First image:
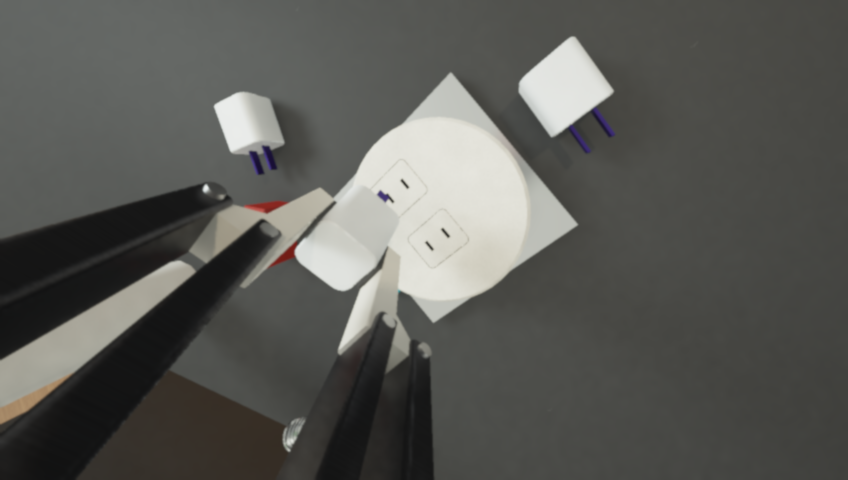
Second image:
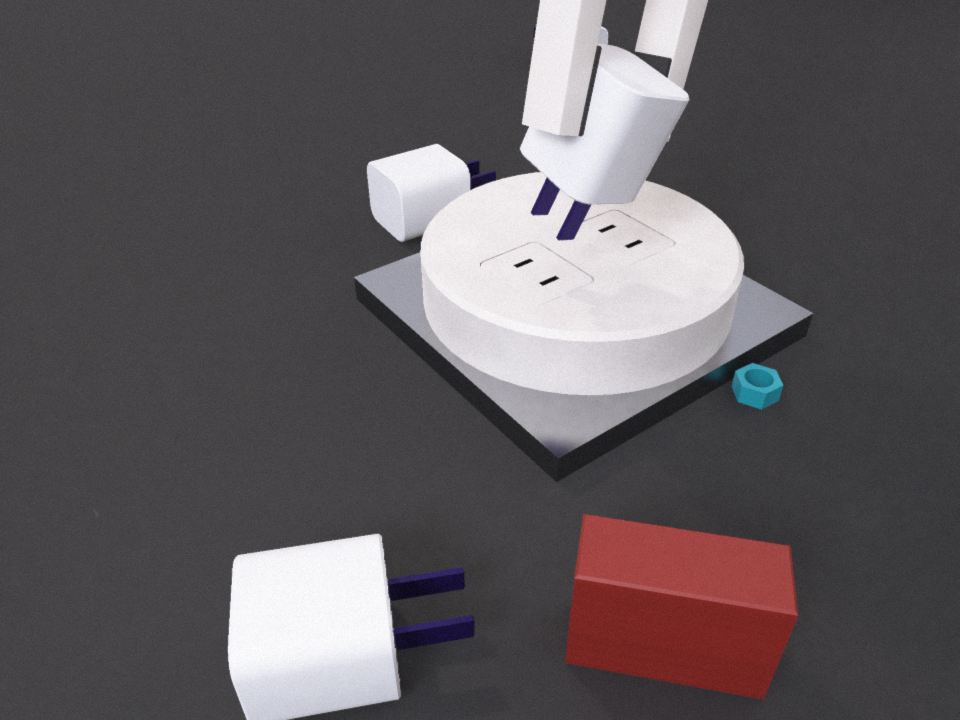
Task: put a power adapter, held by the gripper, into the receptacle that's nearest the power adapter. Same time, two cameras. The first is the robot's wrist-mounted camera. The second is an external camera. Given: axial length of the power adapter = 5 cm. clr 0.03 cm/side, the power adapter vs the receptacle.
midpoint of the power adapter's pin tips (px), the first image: (377, 201)
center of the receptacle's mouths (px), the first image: (397, 191)
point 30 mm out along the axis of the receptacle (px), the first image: (374, 195)
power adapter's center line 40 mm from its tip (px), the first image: (344, 245)
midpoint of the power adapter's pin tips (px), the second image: (551, 227)
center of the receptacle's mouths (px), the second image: (536, 271)
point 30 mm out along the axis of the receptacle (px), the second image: (539, 184)
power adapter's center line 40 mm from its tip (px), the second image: (612, 102)
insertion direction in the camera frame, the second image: [0.01, 0.78, 0.63]
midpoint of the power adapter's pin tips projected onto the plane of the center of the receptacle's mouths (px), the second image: (548, 279)
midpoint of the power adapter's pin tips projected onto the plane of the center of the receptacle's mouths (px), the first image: (390, 197)

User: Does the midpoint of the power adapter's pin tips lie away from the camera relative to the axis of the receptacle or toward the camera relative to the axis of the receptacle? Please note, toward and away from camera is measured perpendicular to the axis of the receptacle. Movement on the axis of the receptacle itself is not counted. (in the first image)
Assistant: away

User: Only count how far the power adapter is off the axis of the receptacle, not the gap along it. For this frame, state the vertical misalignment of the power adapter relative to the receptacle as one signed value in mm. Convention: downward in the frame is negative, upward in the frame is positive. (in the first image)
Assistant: -3.0 mm

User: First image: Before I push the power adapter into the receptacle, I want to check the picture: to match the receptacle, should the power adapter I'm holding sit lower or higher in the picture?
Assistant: higher

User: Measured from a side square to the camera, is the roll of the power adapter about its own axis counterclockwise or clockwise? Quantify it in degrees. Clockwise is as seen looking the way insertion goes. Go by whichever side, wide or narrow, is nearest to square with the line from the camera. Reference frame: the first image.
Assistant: clockwise, 6°
